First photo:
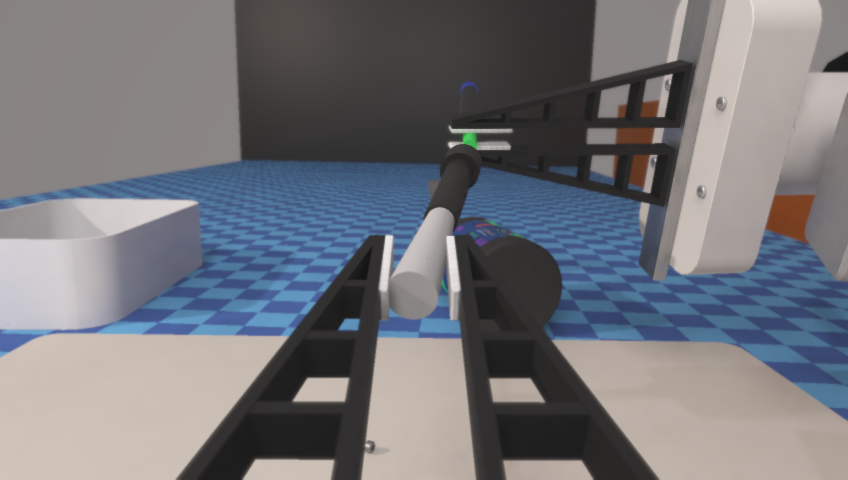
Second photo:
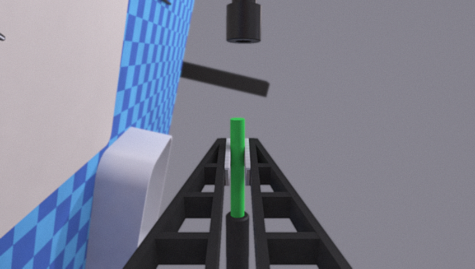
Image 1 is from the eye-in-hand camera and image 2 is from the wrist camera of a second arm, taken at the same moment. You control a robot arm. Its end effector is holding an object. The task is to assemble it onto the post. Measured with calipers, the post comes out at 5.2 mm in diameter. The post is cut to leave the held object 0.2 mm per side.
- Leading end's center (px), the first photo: (463, 162)
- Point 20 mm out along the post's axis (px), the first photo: (470, 162)
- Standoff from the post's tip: 27 mm
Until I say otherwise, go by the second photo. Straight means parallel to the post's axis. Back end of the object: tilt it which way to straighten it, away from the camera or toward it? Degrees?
Toward the camera, 6°
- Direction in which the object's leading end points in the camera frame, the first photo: [0.17, -0.39, 0.91]
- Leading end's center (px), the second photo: (243, 41)
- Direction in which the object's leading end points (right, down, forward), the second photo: [-0.01, 0.99, 0.13]
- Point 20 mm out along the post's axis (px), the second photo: (237, 61)
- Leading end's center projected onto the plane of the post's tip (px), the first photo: (463, 140)
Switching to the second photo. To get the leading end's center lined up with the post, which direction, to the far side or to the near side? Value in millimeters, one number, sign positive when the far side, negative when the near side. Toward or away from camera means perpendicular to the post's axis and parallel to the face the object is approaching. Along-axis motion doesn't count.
-2
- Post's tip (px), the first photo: (469, 146)
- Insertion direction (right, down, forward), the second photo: [0.00, 0.97, 0.23]
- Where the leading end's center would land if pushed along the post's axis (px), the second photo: (243, 117)
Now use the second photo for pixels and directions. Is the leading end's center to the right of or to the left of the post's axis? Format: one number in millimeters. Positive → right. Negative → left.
2
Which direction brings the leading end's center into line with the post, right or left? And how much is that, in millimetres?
Left, 2 mm
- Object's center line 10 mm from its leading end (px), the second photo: (243, 11)
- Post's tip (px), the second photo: (237, 118)
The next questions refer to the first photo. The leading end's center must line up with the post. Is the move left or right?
Right
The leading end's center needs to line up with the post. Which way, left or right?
Right
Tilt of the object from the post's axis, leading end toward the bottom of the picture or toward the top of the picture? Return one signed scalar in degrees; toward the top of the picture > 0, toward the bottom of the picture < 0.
-1
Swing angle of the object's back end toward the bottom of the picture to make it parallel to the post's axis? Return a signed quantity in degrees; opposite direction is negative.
1
